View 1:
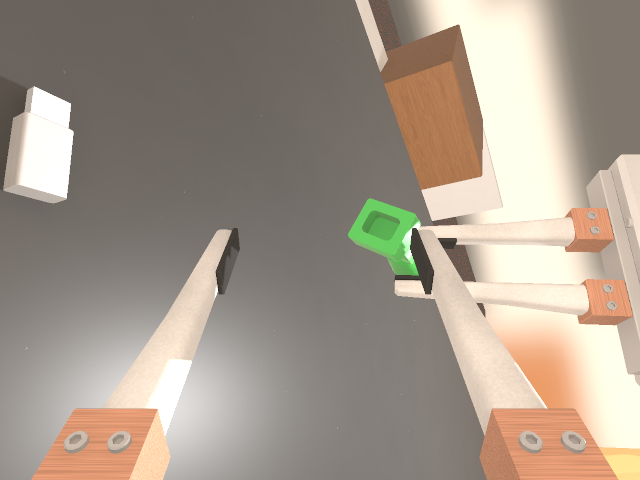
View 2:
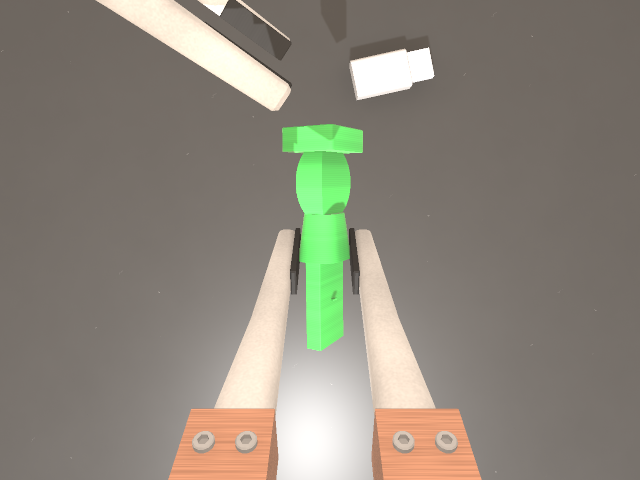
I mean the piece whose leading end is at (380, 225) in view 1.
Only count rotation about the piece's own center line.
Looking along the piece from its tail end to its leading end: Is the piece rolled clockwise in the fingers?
no
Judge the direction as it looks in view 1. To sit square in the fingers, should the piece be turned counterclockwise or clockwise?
counterclockwise
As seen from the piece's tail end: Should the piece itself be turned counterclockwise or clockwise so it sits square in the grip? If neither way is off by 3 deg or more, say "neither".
clockwise
